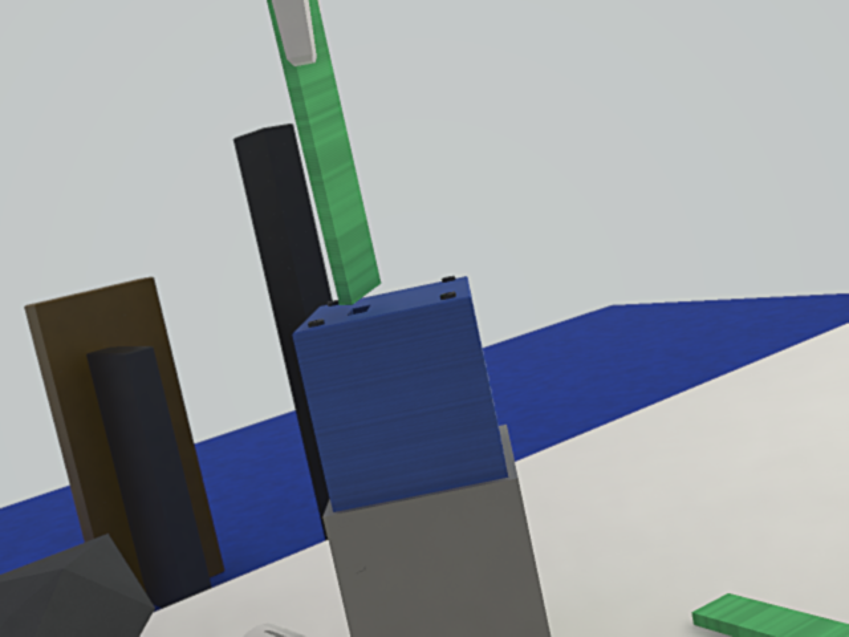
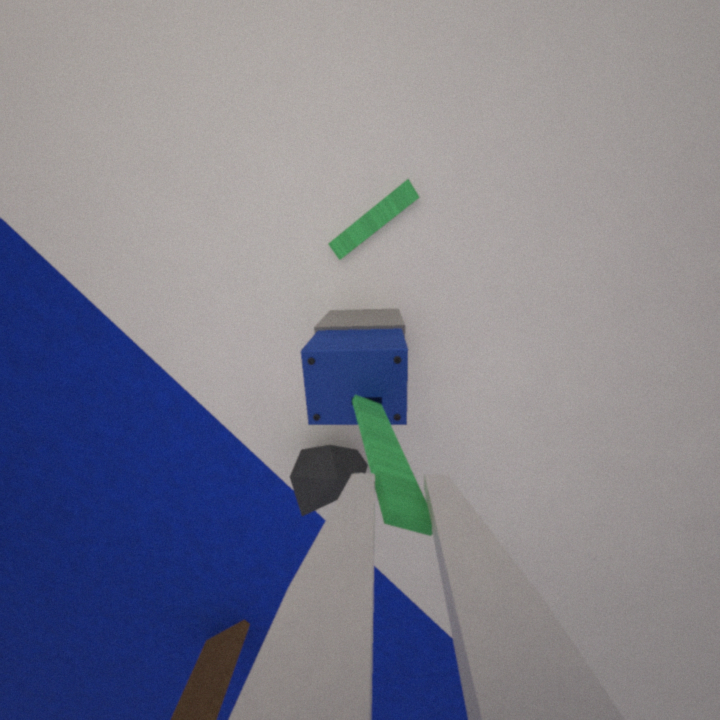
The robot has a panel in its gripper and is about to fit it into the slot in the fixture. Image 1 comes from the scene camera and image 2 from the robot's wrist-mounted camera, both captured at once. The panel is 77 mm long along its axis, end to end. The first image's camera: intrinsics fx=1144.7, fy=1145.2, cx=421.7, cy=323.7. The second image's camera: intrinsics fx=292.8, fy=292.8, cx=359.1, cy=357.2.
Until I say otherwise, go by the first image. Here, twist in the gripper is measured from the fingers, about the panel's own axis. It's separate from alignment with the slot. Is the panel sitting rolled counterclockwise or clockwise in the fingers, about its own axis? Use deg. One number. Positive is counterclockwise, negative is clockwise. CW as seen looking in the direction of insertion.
-28

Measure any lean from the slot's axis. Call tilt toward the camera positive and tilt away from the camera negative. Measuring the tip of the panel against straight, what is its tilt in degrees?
-12°

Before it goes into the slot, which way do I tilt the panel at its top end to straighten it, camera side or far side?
Far side

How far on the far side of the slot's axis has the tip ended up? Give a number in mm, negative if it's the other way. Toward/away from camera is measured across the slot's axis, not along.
-0.4

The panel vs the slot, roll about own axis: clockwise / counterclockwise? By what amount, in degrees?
28° clockwise

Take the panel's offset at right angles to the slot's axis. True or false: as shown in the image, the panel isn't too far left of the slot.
True

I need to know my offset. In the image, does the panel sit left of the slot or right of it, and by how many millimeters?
Right of it, 1.4 mm

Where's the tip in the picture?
(360, 294)

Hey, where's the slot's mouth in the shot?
(358, 310)

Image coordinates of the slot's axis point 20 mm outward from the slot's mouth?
(342, 235)

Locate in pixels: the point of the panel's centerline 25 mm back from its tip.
(339, 202)

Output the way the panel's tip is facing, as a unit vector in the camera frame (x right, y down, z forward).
[0.20, 0.93, 0.32]

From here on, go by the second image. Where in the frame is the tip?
(366, 402)

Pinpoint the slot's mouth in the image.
(366, 401)

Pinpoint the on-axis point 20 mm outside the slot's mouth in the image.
(365, 420)

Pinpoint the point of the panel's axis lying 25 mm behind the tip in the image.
(375, 427)

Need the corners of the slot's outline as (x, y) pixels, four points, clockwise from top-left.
(351, 397), (382, 397), (382, 405), (351, 405)

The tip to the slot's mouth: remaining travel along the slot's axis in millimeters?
3.9 mm

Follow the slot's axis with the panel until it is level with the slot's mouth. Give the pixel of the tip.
(367, 399)

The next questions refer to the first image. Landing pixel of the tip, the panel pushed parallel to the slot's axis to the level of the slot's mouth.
(364, 309)

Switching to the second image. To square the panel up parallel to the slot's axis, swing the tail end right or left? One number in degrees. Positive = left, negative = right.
+12

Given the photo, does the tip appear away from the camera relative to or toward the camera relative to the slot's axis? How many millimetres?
1.4 mm toward
